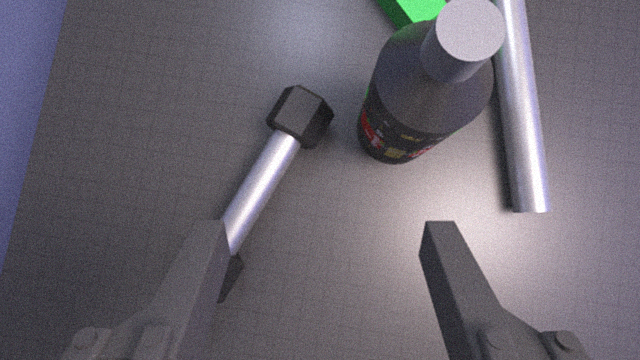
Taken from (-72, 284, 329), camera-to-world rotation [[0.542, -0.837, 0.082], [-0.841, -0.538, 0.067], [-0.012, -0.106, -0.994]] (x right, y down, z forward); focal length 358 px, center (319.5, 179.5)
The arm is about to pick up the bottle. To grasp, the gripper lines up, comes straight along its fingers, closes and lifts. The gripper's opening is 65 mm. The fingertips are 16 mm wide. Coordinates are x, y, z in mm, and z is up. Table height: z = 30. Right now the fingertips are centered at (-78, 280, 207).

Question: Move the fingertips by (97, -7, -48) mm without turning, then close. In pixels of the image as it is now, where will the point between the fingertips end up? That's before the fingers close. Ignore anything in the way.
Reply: (443, 73)

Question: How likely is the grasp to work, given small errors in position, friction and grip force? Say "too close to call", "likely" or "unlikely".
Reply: likely

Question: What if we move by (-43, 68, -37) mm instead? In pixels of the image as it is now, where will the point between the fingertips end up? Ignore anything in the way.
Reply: (142, 232)

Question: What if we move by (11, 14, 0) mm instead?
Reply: (307, 190)
